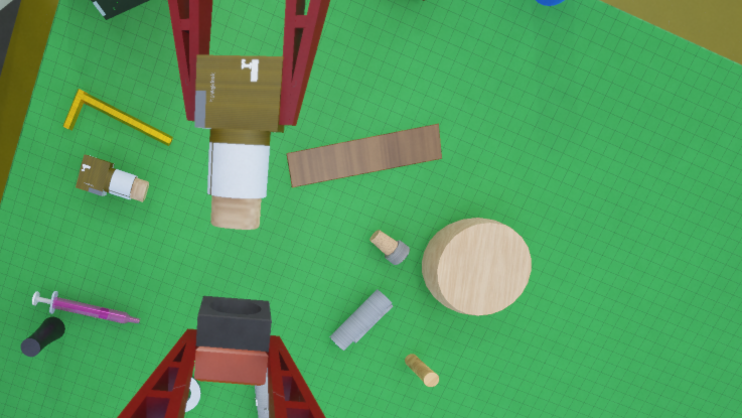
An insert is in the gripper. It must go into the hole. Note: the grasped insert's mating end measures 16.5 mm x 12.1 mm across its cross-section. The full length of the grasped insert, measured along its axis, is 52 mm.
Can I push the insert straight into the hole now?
Not yet. Roll the insert 12° counterclockwise, as seen from its back end. Shift the insert 2 mm right and 3 mm toward the camera. Then push it straight in.

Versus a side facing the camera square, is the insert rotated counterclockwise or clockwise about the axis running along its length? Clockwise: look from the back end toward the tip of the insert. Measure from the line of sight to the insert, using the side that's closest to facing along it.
clockwise

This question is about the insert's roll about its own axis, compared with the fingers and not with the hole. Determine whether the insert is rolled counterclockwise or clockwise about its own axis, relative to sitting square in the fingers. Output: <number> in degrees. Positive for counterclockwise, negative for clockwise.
+7

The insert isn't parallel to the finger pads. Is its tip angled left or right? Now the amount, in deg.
0°

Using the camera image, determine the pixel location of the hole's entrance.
x=235, y=307

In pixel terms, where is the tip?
x=235, y=225

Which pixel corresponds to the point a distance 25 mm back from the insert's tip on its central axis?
x=239, y=148

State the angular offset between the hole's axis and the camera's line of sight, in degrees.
70

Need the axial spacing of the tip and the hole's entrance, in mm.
28

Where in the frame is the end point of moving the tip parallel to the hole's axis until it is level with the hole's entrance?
x=229, y=304

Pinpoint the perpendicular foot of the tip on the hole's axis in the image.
x=241, y=227
